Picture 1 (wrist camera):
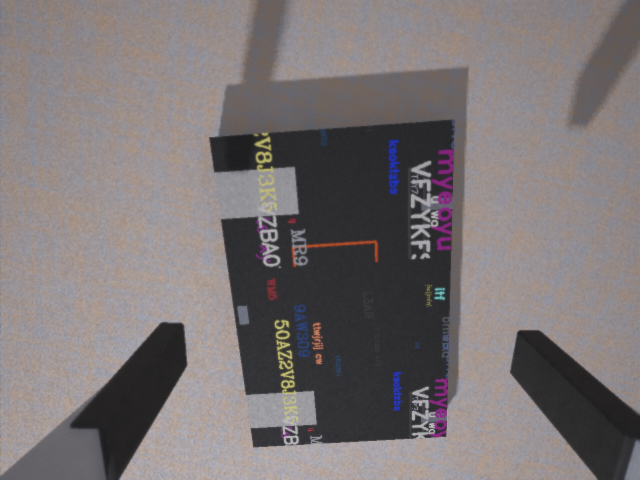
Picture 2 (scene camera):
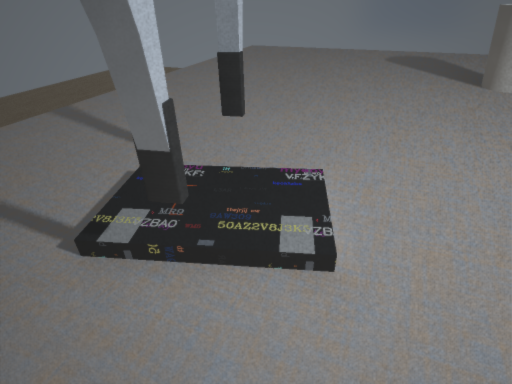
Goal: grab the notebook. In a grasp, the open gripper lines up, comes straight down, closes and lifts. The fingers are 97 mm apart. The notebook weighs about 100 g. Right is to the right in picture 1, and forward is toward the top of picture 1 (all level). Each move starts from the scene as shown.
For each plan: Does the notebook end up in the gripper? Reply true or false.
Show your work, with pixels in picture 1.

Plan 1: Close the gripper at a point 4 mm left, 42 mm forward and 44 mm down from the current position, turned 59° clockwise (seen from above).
Open fingertips: (267, 69) and (390, 291)
Their height above the table: 2 mm
Way in: a finger hits the notebook at (417, 306).
Answer: false

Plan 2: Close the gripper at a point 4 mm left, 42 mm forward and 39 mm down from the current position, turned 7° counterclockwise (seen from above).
Open fingertips: (204, 202) and (464, 178)
Their height above the table: 6 mm
Way in: clear.
The fingers overlap it by 5 mm from their tips.
Width at the pads: 84 mm
Once gripped, the pads press on it head-on.
Weight: about 100 g
Center of mass: (340, 298), 44 mm horizontally from the middle of where it's gripped
The pads can hold that.
Answer: true

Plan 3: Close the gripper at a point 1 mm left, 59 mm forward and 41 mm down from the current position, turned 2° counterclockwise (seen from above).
Open fingertips: (208, 144) and (474, 140)
Their height above the table: 4 mm
Way in: clear.
The fingers overlap it by 7 mm from their tips.
Width at the pads: 84 mm
Once gripped, the pads press on it head-on.
Weight: about 100 g
Center of mass: (340, 298), 62 mm horizontally from the middle of where it's gripped
The pads can hold that.
Answer: true

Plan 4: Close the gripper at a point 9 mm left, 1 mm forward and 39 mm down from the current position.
Open fingertips: (199, 289) and (441, 294)
Their height above the table: 6 mm
Way in: a finger hits the notebook at (450, 282).
Answer: false

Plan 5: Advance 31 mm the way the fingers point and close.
Open fingertips: (215, 300) and (470, 306)
Their height above the table: 15 mm
Way in: clear.
Between the pads: nothing. They close 3 mm short of it.
Answer: false
